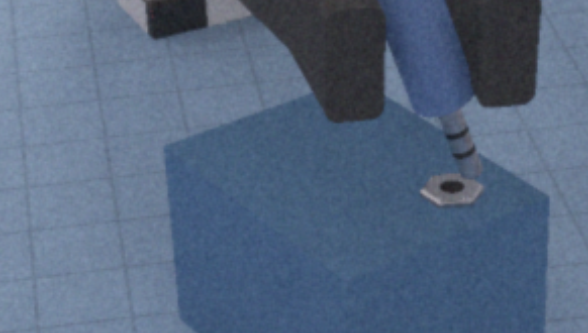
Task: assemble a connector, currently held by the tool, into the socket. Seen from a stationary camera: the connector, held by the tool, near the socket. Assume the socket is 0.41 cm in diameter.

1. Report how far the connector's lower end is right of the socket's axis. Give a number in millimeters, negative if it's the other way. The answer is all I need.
3.1

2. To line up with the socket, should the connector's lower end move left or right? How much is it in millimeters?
Left, 3.1 mm

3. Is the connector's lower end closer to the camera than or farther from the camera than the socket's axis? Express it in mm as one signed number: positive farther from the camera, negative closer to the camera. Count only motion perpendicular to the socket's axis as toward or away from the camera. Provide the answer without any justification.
-16.0

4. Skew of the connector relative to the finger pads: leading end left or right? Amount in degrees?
Right, 20°

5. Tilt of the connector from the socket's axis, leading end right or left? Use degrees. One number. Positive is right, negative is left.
17

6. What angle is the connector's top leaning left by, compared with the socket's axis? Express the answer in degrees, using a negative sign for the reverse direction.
17

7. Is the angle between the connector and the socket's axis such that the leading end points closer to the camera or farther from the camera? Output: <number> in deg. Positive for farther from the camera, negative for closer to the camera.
5

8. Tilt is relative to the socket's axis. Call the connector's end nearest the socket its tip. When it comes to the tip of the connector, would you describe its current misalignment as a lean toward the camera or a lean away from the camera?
Away

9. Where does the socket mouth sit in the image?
(452,187)

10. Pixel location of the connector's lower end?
(472,174)

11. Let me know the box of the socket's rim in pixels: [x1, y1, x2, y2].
[438, 180, 465, 193]

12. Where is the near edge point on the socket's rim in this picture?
(451,193)

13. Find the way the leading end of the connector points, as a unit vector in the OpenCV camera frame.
[0.36, 0.73, 0.59]

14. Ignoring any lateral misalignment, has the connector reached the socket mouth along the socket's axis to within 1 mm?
No

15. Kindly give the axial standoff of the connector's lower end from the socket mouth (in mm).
11.5 mm

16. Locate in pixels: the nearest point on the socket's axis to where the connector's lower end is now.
(452,122)

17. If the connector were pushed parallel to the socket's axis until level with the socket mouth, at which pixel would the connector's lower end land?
(472,241)
